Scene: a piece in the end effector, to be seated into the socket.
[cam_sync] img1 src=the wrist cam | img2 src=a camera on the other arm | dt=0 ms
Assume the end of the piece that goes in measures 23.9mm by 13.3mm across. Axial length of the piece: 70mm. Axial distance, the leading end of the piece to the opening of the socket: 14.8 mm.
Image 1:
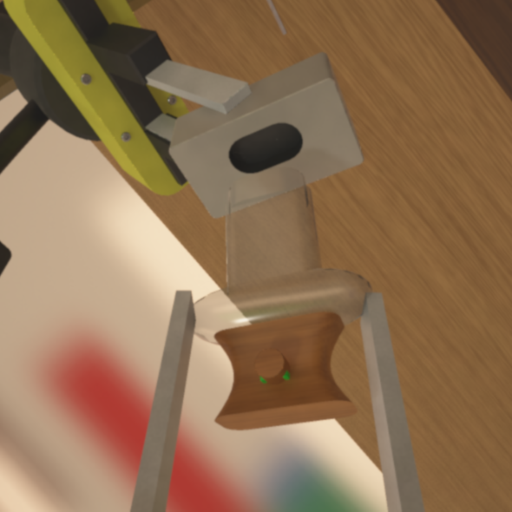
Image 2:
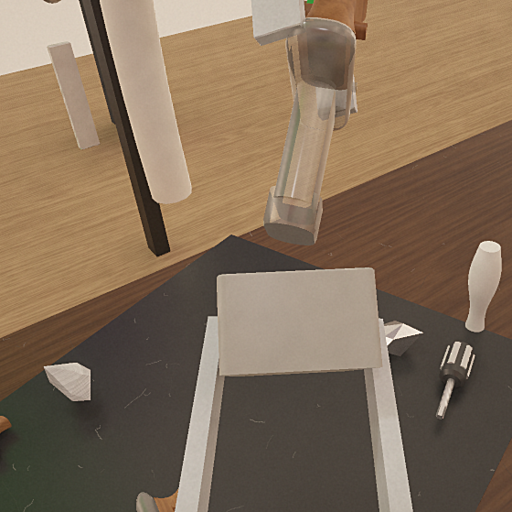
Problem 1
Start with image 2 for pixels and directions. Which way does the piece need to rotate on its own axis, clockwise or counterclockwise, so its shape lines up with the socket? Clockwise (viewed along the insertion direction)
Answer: counterclockwise
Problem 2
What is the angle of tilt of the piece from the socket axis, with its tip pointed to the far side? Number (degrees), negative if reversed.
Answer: 3.3
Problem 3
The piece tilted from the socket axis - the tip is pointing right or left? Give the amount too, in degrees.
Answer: left, 14.8 deg
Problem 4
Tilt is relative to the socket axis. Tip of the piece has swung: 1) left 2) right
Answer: 1
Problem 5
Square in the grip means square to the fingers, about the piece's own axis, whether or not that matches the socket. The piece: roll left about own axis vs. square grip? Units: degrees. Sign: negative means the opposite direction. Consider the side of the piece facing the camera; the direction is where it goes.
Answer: -16.6
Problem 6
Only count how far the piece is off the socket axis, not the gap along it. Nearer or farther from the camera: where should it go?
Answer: farther
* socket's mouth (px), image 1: (265, 149)
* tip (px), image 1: (266, 185)
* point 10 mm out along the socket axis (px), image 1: (266, 166)
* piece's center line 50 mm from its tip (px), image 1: (279, 337)
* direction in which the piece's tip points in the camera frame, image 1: [-0.04, -0.84, 0.54]
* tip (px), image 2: (289, 234)
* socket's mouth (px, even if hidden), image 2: (279, 293)
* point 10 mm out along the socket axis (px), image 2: (277, 254)
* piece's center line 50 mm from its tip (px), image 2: (327, 54)
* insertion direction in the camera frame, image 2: [0.05, 0.98, -0.19]
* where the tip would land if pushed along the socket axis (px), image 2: (293, 291)
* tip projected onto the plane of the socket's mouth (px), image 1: (265, 158)
